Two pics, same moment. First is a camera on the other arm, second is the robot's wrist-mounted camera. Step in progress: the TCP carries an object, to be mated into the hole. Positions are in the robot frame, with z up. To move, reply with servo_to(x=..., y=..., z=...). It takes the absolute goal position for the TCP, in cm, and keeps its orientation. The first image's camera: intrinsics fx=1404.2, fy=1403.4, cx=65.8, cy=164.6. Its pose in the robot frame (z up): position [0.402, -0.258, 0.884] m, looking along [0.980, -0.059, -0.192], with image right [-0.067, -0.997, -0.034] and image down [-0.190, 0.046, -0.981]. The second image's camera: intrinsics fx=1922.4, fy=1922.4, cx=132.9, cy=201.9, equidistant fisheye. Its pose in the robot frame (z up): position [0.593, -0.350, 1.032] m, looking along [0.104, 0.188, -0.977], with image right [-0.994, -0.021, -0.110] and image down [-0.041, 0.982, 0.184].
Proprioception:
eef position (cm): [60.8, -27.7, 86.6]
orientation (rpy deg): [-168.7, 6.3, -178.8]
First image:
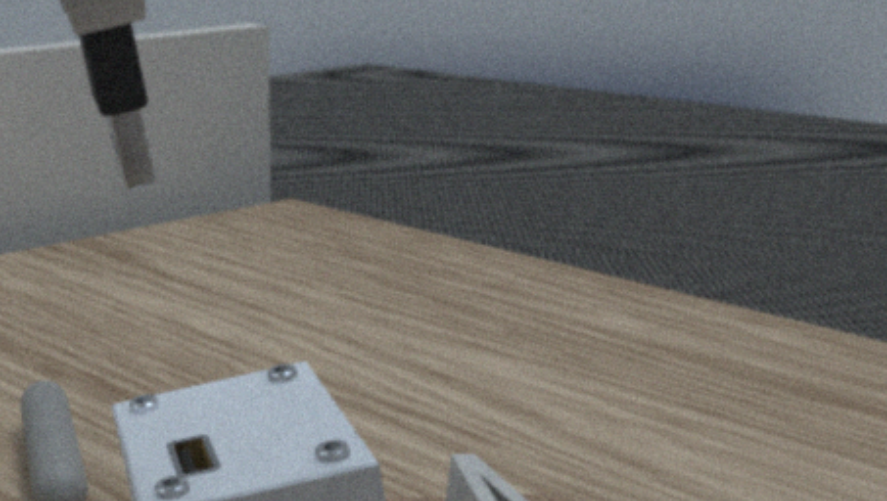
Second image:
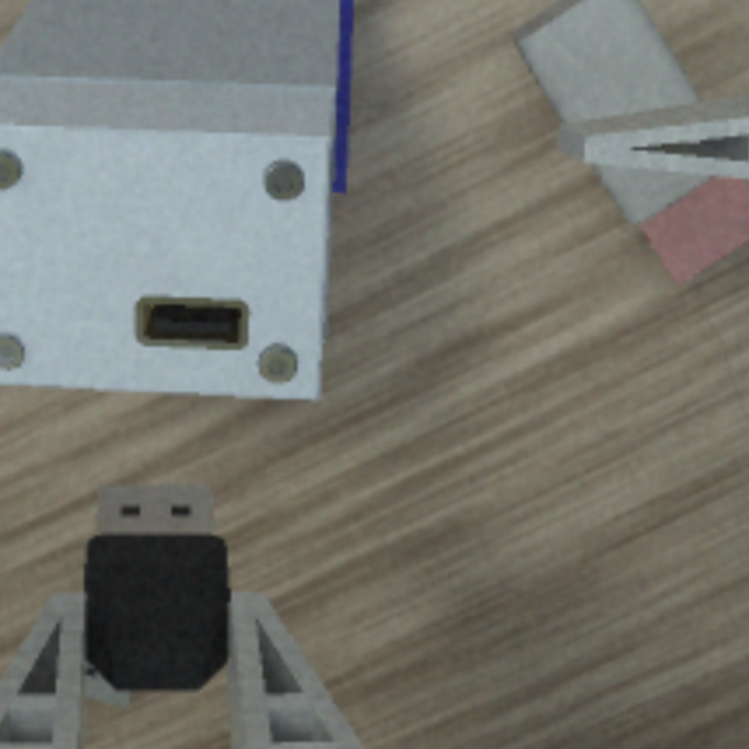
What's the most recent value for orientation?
[-168.7, 6.3, -178.8]
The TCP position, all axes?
[60.8, -27.7, 86.6]
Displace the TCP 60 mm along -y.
servo_to(x=60.8, y=-33.7, z=86.6)
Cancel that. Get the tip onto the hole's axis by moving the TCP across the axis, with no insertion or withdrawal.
servo_to(x=60.8, y=-27.7, z=86.6)
